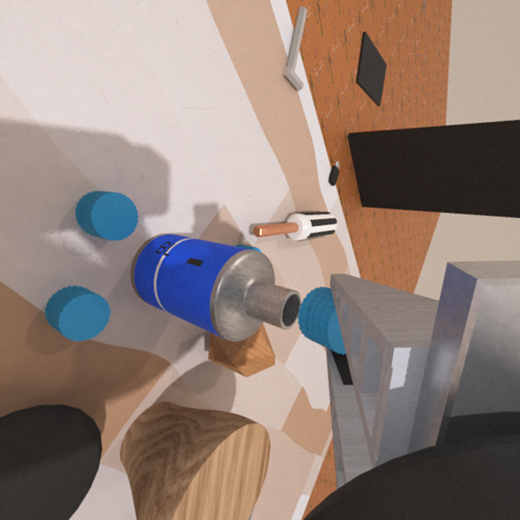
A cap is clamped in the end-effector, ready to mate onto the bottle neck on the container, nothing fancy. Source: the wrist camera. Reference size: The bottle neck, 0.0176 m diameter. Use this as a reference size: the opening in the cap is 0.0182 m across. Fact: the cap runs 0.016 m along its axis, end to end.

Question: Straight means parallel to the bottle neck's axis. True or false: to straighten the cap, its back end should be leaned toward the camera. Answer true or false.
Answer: false
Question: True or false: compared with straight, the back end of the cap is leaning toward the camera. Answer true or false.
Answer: true
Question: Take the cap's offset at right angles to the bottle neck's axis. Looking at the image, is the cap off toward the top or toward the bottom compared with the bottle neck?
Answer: It's off toward the top of the image.
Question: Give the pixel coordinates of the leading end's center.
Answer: [319, 313]
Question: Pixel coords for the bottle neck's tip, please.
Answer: [291, 310]
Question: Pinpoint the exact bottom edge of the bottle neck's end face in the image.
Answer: [285, 329]
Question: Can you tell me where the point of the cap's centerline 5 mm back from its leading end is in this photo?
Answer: [327, 316]
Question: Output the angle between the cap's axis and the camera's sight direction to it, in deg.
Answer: 46°
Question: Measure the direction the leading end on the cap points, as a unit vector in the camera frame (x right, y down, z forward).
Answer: [-0.53, -0.12, 0.84]
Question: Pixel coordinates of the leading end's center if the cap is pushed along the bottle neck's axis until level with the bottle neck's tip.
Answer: [292, 305]
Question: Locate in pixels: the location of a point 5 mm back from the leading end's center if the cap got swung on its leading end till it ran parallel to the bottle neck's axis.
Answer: [330, 317]
